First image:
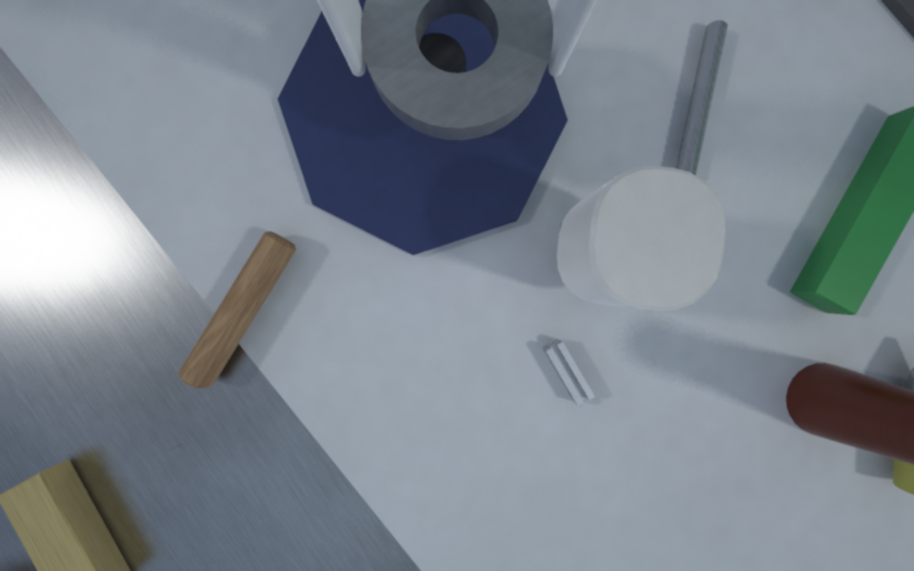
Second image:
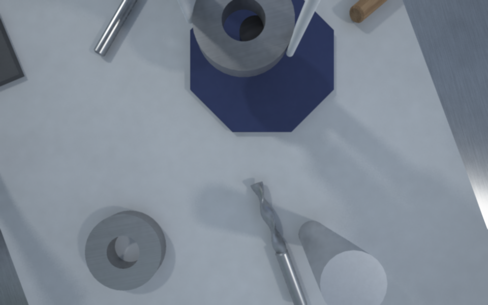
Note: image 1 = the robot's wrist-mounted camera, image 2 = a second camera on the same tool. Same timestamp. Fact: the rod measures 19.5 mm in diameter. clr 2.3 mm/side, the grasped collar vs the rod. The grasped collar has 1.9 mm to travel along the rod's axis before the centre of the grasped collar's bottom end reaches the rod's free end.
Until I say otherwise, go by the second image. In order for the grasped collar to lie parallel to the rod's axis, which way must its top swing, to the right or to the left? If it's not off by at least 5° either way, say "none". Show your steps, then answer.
Bottom at (243, 30)
10 mm back along its center line: (243, 19)
If it were straight, that would be at (243, 19)
The difference has a component of 0.0 px to the left
At about 1.82 px/mm, that's 0.0 / 1.82 = 0.0 mm
Its top leans asin(0.0 / 10) = 0° that way
Final answer: none
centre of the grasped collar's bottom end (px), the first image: (456, 51)
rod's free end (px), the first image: (436, 63)
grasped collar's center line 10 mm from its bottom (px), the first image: (456, 32)
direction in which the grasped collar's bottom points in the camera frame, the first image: [0.00, 0.00, 1.00]
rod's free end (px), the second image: (255, 31)
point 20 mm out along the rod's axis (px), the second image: (257, 9)
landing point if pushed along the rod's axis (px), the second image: (243, 31)
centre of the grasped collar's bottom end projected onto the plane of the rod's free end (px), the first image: (456, 55)
